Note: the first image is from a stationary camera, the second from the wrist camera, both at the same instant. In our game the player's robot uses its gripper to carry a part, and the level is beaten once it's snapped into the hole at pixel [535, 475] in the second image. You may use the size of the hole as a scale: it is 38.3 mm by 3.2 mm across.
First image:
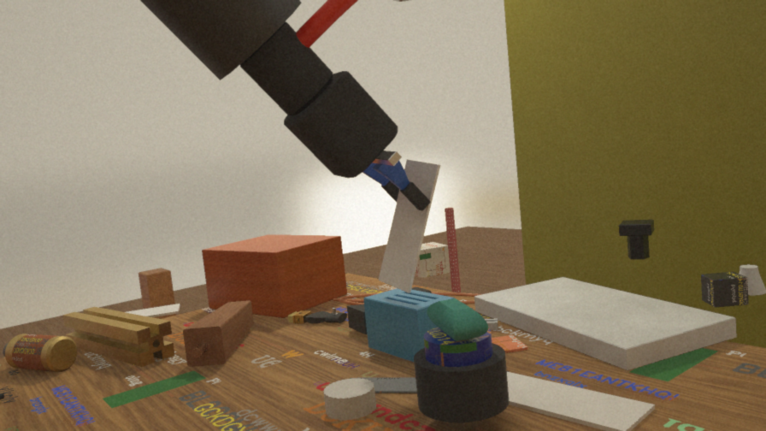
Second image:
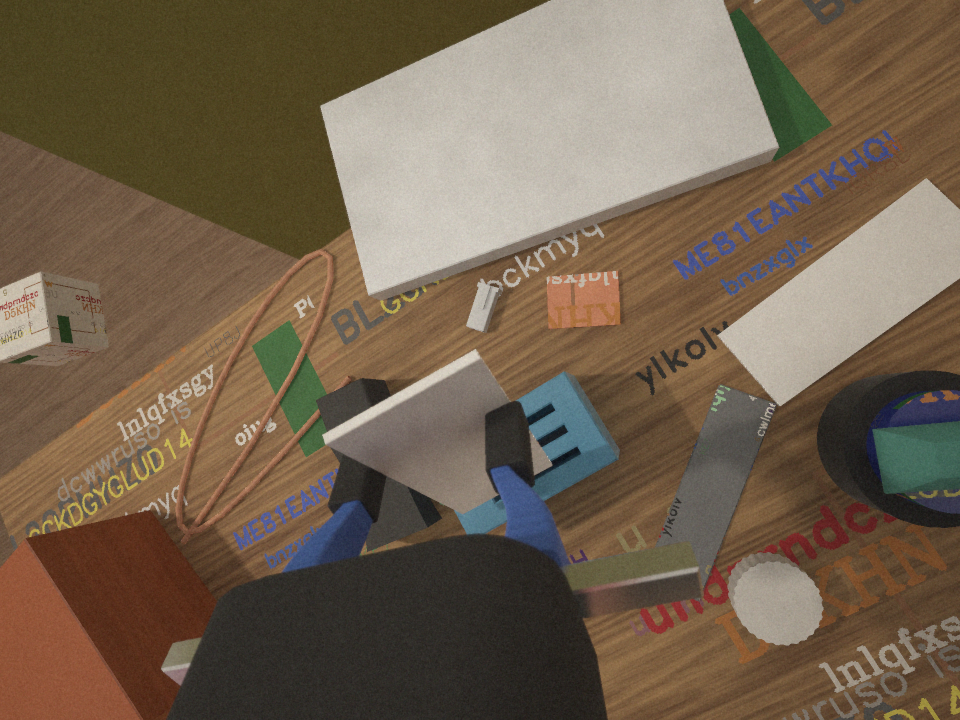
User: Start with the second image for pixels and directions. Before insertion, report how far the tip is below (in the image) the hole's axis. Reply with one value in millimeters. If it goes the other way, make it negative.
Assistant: 3.4

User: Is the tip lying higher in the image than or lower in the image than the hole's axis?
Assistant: lower
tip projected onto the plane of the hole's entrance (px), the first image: [395, 298]

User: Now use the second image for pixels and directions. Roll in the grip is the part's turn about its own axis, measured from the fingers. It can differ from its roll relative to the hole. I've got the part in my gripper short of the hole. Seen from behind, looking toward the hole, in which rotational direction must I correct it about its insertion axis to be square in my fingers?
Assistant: Clockwise

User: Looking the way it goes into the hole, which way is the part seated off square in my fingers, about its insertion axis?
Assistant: Counterclockwise
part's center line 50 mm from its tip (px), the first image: [408, 223]
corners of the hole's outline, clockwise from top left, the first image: [384, 297], [387, 297], [419, 303], [415, 304]
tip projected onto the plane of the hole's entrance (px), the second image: [511, 483]
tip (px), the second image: [506, 487]
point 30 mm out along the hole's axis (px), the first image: [397, 261]
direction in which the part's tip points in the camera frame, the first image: [-0.23, 0.97, 0.03]

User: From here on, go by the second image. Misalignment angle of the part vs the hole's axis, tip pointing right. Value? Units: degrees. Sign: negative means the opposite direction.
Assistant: 1
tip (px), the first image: [393, 286]
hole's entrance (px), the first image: [401, 300]

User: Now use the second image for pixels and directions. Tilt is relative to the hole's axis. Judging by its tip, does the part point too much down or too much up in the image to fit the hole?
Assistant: down

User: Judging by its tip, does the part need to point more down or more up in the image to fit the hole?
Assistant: up
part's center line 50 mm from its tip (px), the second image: [466, 453]

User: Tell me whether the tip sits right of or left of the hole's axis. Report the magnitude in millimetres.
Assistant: left, 9.3 mm

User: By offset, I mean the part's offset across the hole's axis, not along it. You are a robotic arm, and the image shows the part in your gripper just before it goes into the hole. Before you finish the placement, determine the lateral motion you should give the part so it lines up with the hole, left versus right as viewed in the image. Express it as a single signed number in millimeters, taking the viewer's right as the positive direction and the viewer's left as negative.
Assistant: +9.3 mm
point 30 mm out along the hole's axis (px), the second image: [520, 486]

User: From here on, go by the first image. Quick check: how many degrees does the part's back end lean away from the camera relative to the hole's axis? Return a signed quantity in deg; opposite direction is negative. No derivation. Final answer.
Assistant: 4
